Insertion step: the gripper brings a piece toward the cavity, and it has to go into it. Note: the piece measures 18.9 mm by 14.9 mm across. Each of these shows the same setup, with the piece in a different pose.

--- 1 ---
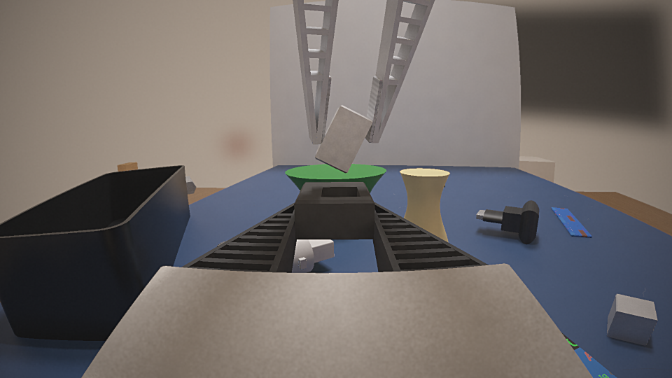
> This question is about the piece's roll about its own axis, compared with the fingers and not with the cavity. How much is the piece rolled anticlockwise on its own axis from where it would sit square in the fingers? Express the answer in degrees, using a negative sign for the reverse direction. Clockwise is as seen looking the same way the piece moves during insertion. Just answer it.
-17

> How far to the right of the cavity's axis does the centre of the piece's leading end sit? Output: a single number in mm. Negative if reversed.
-4

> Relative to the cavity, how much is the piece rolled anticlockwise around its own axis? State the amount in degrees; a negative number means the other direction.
2

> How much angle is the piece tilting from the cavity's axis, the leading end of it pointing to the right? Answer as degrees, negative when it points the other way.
-27

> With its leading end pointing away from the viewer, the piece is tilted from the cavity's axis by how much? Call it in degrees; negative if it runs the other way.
-2

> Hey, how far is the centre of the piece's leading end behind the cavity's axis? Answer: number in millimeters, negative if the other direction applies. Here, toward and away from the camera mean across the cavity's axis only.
5

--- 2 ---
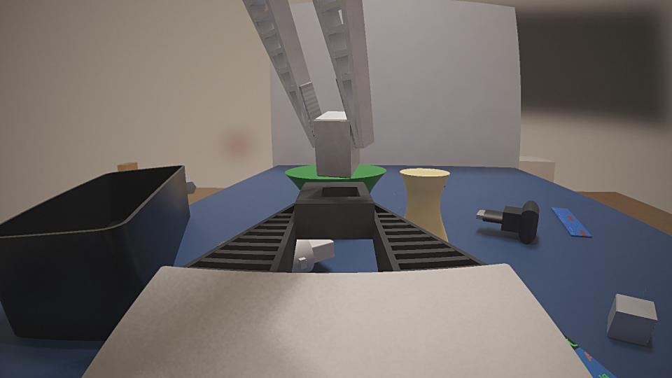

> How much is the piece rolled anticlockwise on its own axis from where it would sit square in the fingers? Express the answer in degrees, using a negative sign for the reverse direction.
28

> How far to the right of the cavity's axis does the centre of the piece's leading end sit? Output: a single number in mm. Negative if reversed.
0

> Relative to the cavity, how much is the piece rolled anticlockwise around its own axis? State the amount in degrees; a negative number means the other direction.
-16

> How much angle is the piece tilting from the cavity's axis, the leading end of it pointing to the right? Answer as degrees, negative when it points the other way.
2

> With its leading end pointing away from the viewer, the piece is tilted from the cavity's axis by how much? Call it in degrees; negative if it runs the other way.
12

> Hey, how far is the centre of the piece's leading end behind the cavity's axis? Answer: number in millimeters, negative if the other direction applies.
5

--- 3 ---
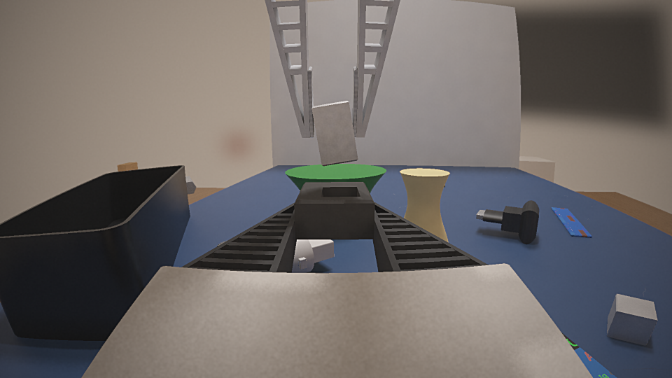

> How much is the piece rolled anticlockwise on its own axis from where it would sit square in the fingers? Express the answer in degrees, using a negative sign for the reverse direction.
0

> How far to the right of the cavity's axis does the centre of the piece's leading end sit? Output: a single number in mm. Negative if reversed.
0

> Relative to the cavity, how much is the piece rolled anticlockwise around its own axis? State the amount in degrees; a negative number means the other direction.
0

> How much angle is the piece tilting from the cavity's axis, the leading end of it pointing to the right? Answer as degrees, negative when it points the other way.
9

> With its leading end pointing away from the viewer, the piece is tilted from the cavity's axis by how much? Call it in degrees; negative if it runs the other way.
3

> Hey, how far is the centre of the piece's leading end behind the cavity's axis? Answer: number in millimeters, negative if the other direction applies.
3

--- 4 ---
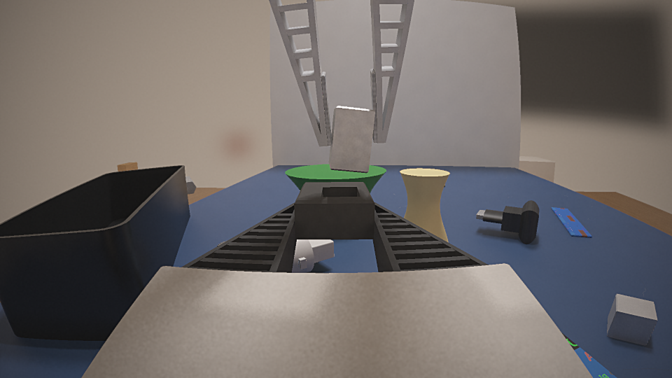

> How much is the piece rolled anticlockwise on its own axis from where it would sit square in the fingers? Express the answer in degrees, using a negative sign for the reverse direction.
6

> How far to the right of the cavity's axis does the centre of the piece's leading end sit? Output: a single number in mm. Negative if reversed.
3

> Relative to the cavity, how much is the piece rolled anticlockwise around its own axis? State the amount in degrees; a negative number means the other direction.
3

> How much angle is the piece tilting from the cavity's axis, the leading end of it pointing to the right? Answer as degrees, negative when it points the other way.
-6

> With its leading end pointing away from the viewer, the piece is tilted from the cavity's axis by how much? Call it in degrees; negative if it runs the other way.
0

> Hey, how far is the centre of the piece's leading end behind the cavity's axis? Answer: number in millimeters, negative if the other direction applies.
-4

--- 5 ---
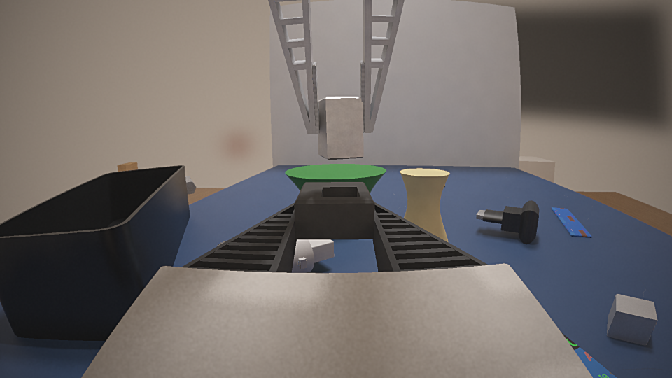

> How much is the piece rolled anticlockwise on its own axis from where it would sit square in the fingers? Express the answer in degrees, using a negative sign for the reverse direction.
14

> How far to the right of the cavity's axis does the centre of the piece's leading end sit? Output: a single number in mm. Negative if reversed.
0

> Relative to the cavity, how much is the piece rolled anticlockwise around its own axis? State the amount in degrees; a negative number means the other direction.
13

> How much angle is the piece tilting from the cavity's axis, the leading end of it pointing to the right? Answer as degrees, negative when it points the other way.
1

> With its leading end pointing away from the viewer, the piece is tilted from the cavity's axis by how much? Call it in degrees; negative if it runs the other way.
0

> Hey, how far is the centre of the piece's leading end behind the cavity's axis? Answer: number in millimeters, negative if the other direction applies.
0

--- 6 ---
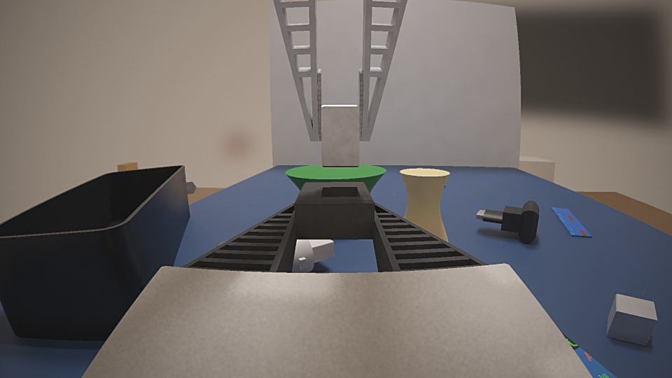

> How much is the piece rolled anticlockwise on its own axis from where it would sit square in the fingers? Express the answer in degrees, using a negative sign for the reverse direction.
0

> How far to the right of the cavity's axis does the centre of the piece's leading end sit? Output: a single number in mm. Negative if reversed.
0

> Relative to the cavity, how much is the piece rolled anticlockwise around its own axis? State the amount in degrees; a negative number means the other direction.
0

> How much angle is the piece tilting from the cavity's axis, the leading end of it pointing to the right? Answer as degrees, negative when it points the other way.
0

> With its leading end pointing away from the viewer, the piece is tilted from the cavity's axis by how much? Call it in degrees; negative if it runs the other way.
0

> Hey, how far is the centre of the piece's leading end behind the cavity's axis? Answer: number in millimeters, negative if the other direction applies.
0

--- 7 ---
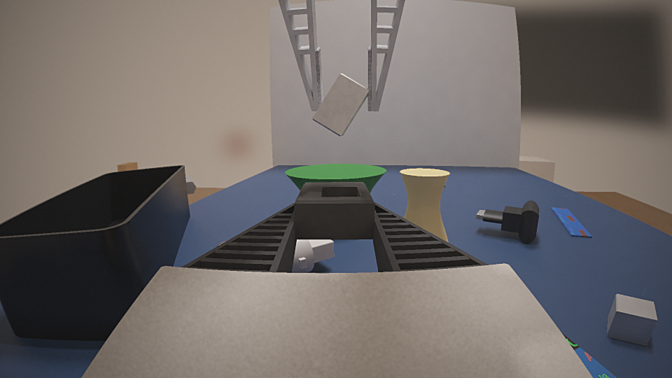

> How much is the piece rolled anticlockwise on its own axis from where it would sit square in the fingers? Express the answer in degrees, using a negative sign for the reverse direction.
1

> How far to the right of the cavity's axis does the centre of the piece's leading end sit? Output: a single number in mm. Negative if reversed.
-5

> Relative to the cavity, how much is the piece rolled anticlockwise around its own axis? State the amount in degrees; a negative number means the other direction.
-5

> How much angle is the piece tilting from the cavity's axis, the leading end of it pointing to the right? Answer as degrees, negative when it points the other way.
-32

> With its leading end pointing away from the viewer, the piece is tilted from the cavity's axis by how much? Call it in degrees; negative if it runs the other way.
1

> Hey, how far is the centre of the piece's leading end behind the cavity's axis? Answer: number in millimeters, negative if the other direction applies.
16

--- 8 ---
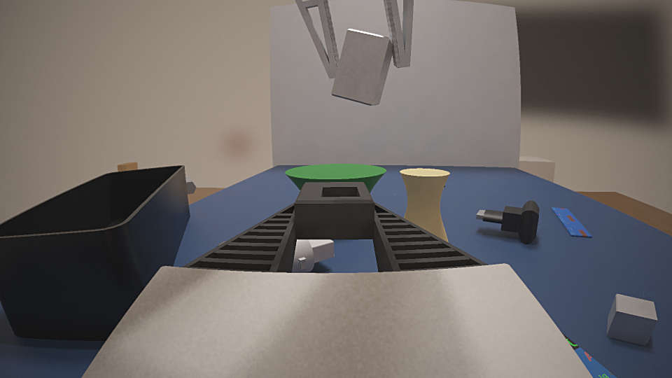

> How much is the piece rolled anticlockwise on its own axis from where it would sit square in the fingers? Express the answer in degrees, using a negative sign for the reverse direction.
-13

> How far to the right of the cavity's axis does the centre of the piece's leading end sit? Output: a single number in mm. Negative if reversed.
7

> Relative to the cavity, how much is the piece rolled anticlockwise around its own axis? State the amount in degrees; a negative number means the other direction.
-15

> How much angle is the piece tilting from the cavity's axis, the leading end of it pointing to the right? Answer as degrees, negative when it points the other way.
-14

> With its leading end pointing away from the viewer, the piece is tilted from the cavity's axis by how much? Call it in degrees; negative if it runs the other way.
8

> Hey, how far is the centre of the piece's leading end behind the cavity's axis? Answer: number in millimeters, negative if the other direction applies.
-14
